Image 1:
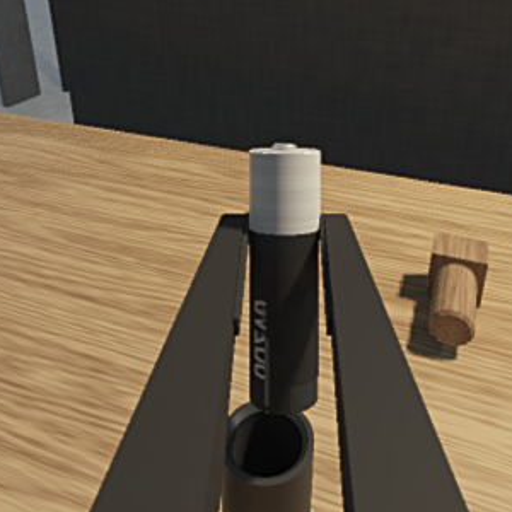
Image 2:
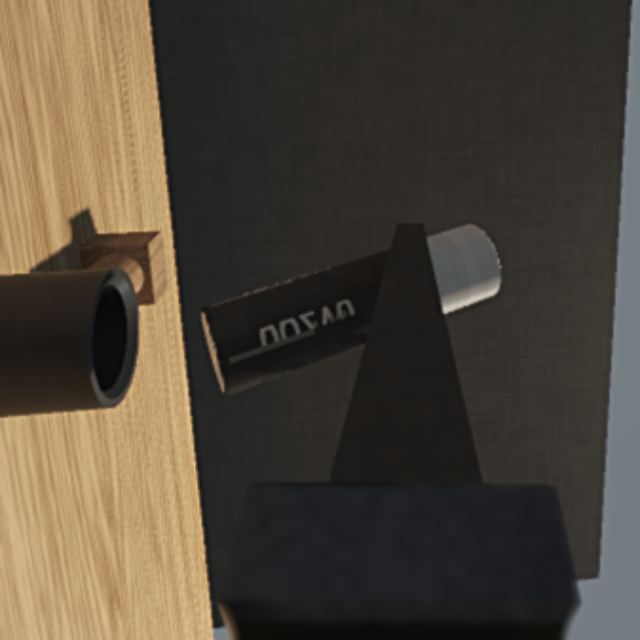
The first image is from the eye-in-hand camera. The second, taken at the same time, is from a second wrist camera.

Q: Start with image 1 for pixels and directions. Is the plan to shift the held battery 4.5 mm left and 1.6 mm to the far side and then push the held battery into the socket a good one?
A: No. Swing the held battery's tail end 21 deg to the near side, pivoting on its tip. Then make that move, and slide it straight in.
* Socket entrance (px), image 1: [266, 438]
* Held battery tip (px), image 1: [283, 396]
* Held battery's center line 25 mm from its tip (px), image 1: [284, 302]
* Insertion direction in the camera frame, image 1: [-0.02, 0.92, 0.39]
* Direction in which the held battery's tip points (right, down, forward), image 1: [0.00, 1.00, 0.03]
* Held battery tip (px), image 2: [212, 351]
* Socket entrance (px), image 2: [117, 336]
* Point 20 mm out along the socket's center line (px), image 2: [222, 328]
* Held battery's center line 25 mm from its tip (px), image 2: [328, 311]
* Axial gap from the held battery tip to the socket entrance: 17.7 mm
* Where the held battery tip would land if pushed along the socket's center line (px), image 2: [119, 358]
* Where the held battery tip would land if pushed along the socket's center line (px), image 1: [283, 443]

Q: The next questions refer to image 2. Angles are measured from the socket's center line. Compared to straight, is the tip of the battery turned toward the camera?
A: Yes

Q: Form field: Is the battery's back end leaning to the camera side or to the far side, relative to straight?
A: The back end leans 15° to the far side.
